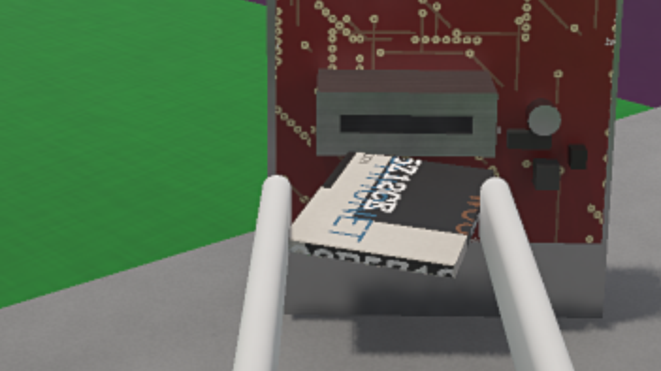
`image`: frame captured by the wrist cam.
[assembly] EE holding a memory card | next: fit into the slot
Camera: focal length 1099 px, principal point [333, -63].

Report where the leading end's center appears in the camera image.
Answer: [420, 166]
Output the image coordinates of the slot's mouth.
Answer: [406, 124]
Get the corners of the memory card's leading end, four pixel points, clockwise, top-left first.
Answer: [349, 150], [494, 169], [494, 182], [348, 162]
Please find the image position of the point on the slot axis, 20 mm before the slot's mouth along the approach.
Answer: [413, 166]
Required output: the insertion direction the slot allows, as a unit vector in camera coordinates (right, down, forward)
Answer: [0.01, -0.20, 0.98]
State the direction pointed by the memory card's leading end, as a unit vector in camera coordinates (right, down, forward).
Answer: [0.30, -0.19, 0.94]
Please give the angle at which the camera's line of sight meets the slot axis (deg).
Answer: 21
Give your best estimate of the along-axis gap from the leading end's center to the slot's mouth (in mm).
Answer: 34.7
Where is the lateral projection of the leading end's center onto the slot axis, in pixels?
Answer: [419, 202]
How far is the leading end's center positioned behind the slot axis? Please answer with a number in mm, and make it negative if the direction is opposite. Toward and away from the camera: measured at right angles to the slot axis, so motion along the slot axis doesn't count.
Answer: -6.2
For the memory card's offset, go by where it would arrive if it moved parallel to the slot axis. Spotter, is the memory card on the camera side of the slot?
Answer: Yes
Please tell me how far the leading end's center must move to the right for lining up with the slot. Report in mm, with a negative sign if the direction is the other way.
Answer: -1.1
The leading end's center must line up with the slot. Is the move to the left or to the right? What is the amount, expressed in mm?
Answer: 1.1 mm left
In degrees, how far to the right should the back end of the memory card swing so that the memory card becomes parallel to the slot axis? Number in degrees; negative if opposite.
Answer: 17
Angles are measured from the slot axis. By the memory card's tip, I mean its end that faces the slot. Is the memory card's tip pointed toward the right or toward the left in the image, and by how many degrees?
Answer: Toward the right, 17°
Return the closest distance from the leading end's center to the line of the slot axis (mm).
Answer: 6.3
